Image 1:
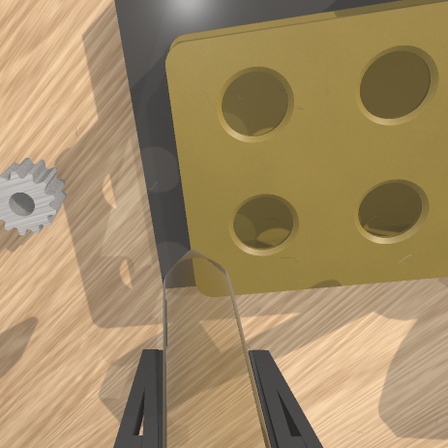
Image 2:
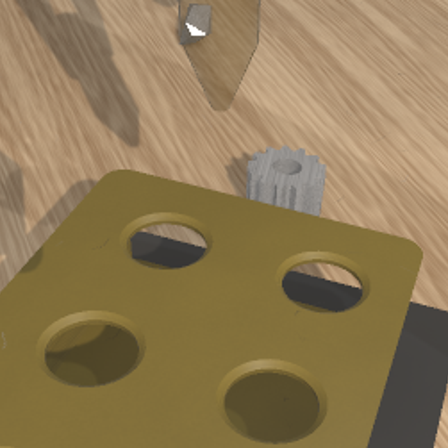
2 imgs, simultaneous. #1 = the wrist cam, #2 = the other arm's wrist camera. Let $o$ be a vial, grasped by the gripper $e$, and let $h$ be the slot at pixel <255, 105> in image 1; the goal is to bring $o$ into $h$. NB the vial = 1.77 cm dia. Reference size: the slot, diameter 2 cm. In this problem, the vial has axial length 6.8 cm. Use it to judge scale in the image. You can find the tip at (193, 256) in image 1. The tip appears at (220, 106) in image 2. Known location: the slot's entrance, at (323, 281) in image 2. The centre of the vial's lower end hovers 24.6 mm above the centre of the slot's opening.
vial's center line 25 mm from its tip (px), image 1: (199, 309)
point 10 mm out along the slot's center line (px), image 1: (259, 113)
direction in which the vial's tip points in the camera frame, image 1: [0.02, -0.39, 0.92]
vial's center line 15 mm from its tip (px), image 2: (219, 42)
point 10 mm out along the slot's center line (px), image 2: (328, 246)
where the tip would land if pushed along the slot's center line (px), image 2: (218, 195)
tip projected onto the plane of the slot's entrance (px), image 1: (192, 219)
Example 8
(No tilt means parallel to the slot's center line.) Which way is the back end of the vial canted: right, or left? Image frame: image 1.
It's canted right.
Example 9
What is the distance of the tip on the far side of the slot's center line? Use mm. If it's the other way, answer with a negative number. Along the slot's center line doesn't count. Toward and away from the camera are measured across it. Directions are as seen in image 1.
33
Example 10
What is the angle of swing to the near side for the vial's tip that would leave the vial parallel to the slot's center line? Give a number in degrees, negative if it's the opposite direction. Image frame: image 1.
-1
